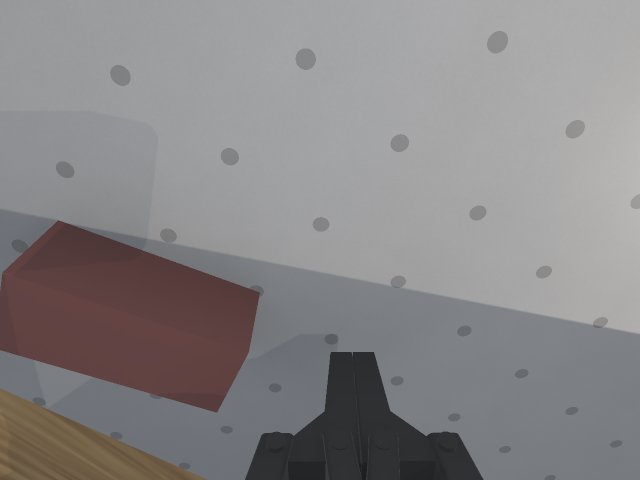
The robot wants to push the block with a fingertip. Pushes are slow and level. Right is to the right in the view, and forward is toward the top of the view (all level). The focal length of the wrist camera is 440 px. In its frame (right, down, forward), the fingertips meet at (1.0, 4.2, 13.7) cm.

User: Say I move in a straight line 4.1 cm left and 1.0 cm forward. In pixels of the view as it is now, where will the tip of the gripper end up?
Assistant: (215, 351)

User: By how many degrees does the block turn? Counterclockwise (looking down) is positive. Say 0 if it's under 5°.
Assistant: 0
